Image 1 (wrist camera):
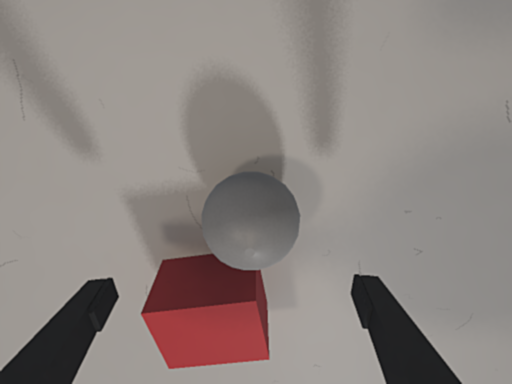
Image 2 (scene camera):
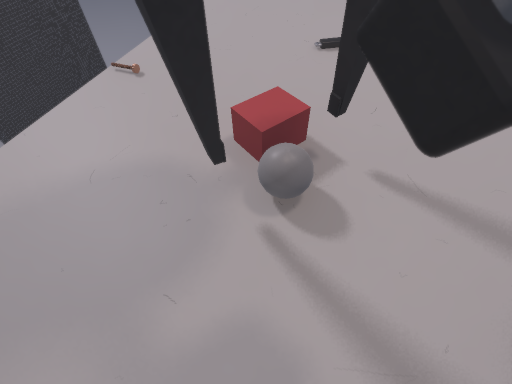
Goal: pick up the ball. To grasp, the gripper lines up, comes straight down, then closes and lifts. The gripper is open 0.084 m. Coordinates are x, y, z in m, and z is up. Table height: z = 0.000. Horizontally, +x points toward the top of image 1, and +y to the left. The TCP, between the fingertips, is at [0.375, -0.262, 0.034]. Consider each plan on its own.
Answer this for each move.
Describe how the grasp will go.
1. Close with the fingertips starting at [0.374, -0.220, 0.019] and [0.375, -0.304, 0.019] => A finger catches its edge, and pushes it aside.
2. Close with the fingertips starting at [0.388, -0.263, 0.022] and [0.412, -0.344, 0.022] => A finger hits the ball on the way in.
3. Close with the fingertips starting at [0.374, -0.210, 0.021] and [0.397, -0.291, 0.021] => It's held firmly, and lifts cleanly.
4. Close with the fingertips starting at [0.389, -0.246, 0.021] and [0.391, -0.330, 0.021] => It's held firmly, and lifts cleanly.
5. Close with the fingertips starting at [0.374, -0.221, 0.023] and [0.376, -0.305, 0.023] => A finger catches its edge, and pushes it aside.
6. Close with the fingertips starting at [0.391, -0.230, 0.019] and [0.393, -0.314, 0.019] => It's held firmly, and lifts cleanly.
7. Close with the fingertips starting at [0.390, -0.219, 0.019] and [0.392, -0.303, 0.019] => It's held firmly, and lifts cleanly.
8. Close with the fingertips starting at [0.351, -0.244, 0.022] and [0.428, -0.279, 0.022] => A finger hits the plastic block on the way in.
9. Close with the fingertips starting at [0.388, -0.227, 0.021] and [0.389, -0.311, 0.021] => It's held firmly, and lifts cleanly.
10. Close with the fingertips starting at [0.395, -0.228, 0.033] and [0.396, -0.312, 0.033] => It slips out of the fingers as they lift.
